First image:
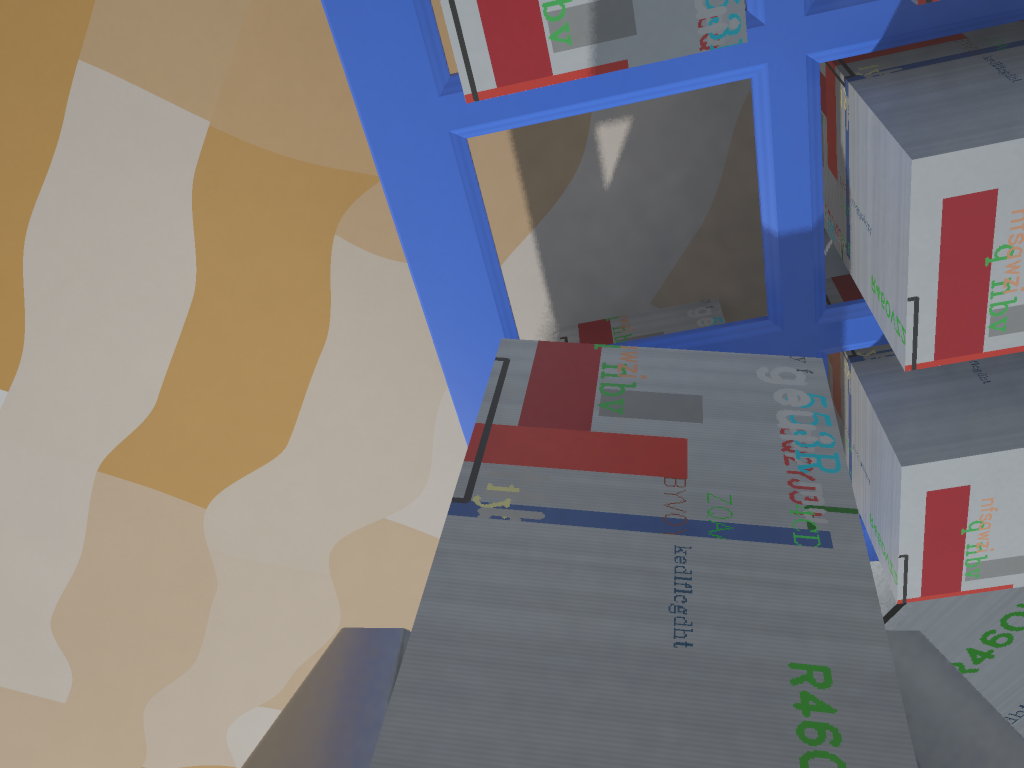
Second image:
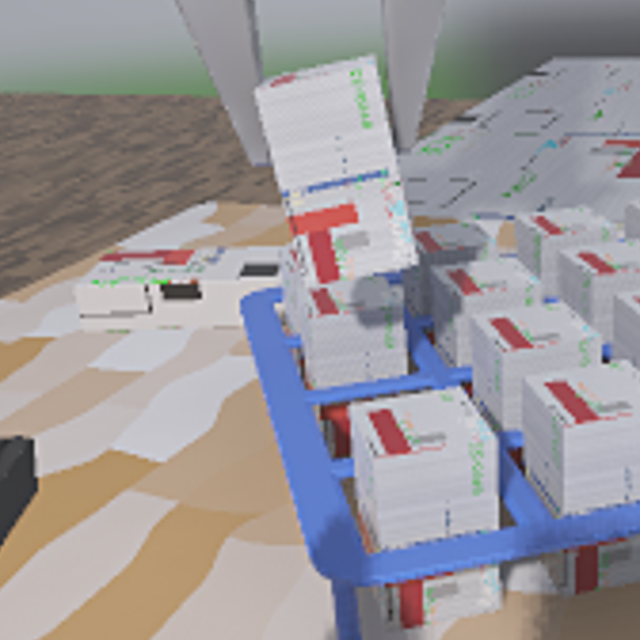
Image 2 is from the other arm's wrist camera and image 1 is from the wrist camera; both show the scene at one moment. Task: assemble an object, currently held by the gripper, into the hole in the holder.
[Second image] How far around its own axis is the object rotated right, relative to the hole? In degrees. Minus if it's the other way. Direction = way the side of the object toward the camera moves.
-11
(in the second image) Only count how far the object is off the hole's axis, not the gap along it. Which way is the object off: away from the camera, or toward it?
toward
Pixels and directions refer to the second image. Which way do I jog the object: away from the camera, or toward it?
away
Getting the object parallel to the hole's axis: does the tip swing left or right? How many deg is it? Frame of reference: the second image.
left, 8°
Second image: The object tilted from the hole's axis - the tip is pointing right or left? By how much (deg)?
right, 8°
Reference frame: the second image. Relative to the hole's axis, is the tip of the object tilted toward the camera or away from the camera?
toward
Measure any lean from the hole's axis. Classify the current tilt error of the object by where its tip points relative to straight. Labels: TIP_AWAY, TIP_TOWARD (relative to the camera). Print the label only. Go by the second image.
TIP_TOWARD
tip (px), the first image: (648, 472)
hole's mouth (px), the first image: (627, 238)
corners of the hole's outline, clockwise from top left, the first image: (465, 141), (753, 80), (770, 323), (525, 367)
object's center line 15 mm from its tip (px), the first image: (642, 594)
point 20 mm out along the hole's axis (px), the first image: (645, 326)
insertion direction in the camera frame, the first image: [0.00, -0.60, 0.80]
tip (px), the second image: (362, 260)
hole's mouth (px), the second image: (383, 416)
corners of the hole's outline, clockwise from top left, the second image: (309, 399), (429, 380), (464, 435), (331, 457)
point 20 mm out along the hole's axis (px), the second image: (378, 345)
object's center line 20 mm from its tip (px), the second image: (342, 178)
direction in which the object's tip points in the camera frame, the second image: [0.21, 0.90, 0.39]
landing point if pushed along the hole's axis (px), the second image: (375, 418)
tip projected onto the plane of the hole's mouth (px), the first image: (609, 243)
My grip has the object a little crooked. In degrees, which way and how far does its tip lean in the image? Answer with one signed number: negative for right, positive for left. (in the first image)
-7°
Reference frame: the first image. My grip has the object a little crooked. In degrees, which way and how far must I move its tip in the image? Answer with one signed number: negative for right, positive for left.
7°
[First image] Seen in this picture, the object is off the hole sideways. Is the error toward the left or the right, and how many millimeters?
Toward the left, 2.4 mm
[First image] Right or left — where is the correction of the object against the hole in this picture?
Right
